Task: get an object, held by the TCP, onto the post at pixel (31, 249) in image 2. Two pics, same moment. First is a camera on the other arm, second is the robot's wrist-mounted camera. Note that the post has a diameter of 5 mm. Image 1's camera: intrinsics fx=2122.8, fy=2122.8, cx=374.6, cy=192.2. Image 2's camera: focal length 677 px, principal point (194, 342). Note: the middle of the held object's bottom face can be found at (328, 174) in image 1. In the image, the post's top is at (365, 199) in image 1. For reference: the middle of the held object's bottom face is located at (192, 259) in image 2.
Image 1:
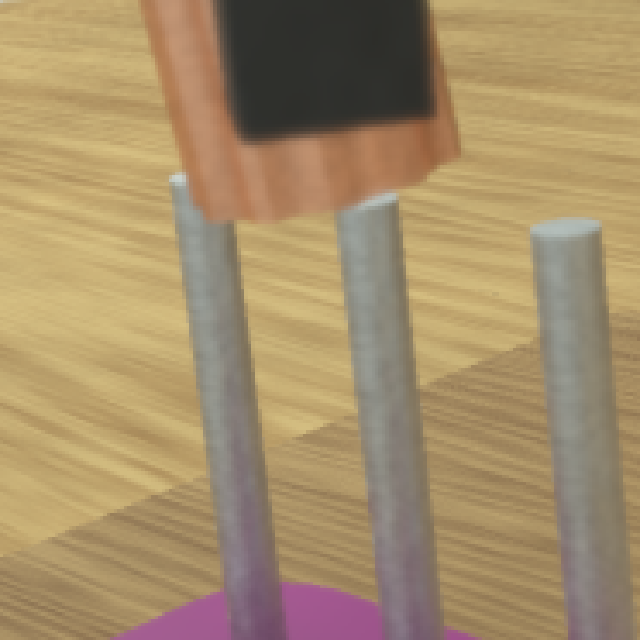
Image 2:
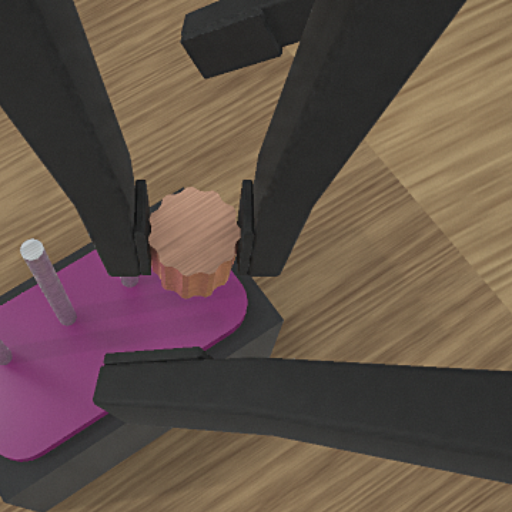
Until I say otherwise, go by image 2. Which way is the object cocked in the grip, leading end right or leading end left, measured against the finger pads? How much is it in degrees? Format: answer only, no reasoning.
1 degree left
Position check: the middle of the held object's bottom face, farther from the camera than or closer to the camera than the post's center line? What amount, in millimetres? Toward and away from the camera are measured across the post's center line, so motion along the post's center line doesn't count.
17 mm closer
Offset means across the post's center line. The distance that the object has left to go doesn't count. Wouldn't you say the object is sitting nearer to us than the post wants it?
Yes
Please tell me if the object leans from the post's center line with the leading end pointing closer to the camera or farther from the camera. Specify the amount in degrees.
7 degrees farther
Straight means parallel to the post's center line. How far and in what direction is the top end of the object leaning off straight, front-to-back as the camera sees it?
7° toward the camera
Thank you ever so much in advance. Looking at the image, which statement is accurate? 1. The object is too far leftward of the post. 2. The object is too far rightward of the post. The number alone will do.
2
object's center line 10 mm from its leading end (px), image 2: (193, 242)
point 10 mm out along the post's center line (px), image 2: (20, 228)
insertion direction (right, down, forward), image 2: [0.00, 0.30, 0.95]
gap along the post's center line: 10 mm
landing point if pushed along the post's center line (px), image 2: (192, 278)
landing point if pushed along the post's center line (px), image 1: (347, 337)
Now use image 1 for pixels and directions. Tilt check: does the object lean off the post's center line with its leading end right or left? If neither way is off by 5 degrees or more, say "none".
right
